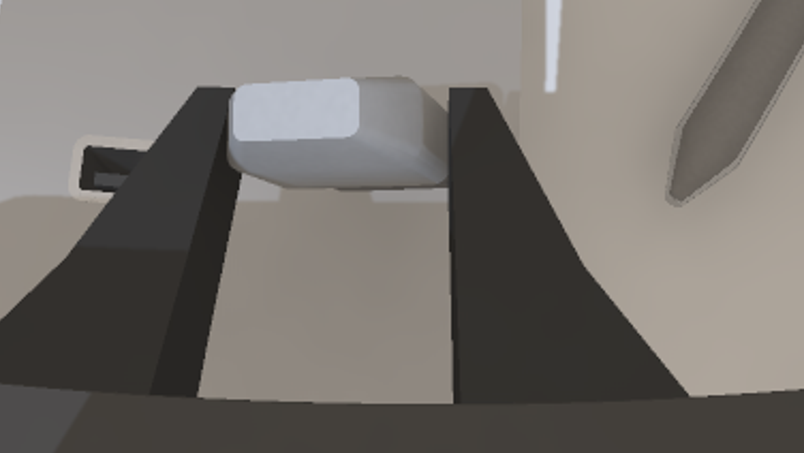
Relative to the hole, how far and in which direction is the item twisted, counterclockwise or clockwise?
It's twisted 3° counterclockwise.
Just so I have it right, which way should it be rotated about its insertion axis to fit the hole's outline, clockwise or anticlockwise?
Clockwise
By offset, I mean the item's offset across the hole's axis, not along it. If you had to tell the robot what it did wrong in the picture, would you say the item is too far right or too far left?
I'd say it's too far right.
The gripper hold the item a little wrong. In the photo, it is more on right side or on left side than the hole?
Right side
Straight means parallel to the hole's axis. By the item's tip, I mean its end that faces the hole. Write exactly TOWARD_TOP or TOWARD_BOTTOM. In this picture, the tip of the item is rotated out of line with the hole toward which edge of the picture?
TOWARD_TOP
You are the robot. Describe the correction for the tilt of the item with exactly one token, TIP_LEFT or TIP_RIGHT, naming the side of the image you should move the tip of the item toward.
TIP_LEFT
